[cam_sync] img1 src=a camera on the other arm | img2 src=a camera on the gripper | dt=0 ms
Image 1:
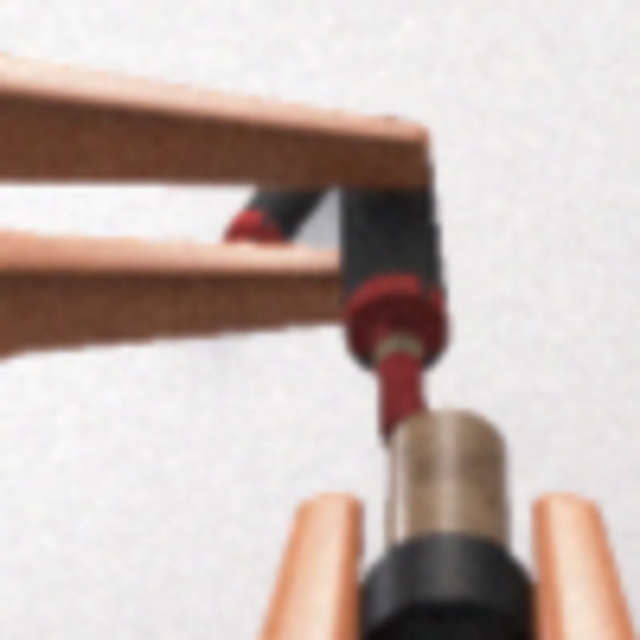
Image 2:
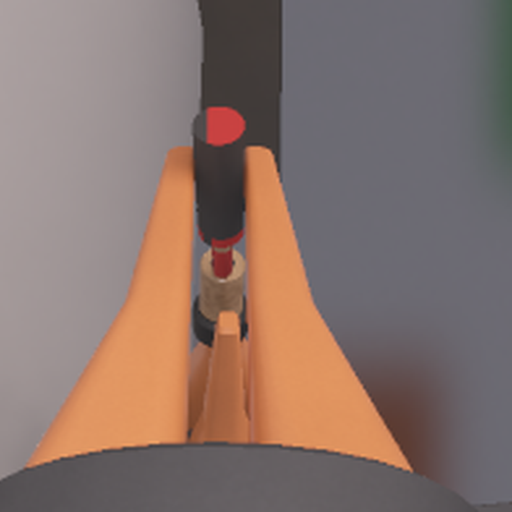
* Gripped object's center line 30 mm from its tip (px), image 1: (390, 231)
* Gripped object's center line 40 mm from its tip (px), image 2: (218, 137)
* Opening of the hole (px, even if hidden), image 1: (447, 451)
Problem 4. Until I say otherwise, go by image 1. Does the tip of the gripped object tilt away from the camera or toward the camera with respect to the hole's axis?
Toward
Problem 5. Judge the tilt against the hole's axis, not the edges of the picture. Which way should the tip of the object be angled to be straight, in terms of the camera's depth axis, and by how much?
Away from the camera, 2°
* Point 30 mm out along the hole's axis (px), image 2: (226, 160)
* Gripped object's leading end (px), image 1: (404, 438)
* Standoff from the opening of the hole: 1.6 mm
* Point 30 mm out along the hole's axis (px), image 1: (447, 230)
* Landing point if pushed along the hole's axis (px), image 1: (404, 451)
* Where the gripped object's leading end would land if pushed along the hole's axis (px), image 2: (222, 275)
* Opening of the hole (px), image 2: (222, 263)
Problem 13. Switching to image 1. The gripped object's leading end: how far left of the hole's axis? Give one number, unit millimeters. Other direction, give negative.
3.3
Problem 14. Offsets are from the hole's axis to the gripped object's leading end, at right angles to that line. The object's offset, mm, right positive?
-3.3 mm
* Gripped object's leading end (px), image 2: (222, 270)
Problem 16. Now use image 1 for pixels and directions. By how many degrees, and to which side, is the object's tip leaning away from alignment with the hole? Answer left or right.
3 degrees, right
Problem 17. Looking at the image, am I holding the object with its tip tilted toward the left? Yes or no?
No
